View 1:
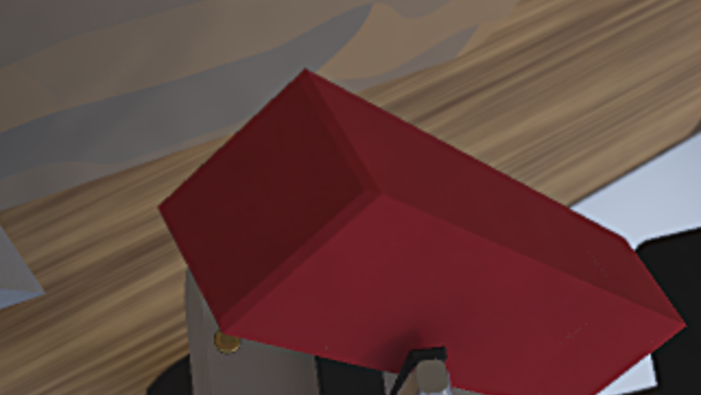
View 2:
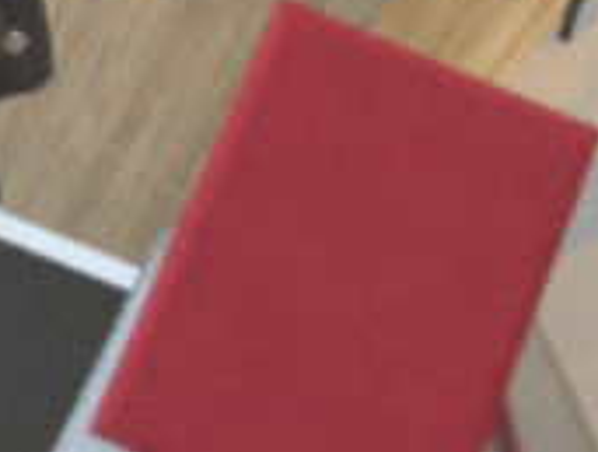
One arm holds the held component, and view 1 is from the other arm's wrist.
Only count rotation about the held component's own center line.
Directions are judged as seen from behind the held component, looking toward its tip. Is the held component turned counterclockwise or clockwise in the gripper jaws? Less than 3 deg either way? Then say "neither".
clockwise
